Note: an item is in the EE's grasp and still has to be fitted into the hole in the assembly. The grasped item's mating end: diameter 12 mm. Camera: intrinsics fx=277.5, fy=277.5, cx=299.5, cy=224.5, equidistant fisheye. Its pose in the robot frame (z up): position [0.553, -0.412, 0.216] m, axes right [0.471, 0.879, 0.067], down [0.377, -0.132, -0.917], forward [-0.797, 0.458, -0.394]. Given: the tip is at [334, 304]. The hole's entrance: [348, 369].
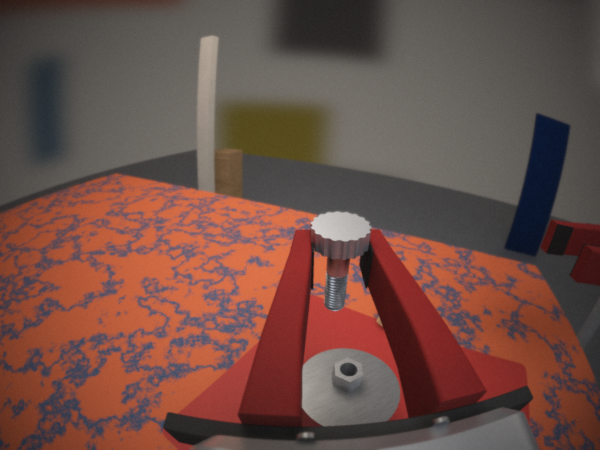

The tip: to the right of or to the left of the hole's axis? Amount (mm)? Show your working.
Tip at [334, 304], hole at [348, 369]
Gap along the axis ≈ 65.6 mm
Pushed straight in, it lands at [321, 371]
Its miss has a component of 25.9 px to the left
Scale that way ≈ 1.36 px/mm
Offset = 25.9 / 1.36 = 19.0 mm
Answer: left, 19.0 mm
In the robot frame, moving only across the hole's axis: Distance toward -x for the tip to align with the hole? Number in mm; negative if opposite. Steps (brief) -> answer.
Move to the right ≈ 19.0 mm, along [0.70, 0.71, 0.00]
Move away from the viewer ≈ 8.0 mm, along [-0.71, 0.70, 0.00]
x: 19.0 × 0.7 + 8.0 × -0.71 = 7.6 mm
Answer: -7.6
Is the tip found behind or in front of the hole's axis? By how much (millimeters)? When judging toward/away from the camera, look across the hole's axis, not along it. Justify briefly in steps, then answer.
Tip at [334, 304], hole at [348, 369]
Gap along the axis ≈ 65.6 mm
Pushed straight in, it lands at [321, 371]
Its miss has a component of 8.4 px toward the viewer
Scale that way ≈ 1.04 px/mm
Offset = 8.4 / 1.04 = 8.1 mm
Answer: in front, 8.1 mm
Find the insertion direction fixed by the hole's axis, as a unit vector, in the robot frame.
[0.00, 0.00, -1.00]
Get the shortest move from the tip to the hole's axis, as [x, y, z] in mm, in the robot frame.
[7.7, 19.2, 0.0]
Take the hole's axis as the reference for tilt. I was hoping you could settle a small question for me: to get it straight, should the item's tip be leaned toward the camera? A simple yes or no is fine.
Yes
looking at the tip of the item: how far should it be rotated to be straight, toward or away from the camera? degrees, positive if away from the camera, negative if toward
-7°
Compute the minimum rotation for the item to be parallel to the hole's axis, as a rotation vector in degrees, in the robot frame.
[-7, -3, 0]
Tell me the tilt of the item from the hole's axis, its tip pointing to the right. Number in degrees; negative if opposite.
3
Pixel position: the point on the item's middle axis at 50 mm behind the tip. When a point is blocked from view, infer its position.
[340, 229]
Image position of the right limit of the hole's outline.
[357, 371]
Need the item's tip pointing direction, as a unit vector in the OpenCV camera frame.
[0.01, 0.87, 0.48]
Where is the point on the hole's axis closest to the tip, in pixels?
[367, 302]
